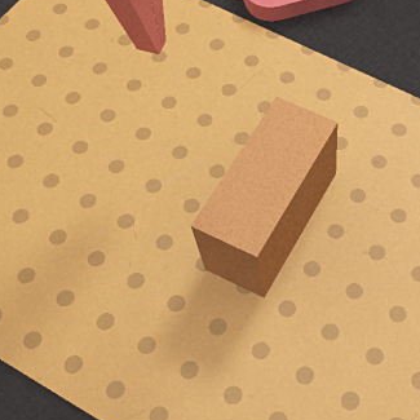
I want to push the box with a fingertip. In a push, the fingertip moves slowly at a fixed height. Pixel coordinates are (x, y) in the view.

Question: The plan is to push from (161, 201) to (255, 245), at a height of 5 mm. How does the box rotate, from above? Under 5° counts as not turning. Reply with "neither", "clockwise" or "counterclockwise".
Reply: counterclockwise
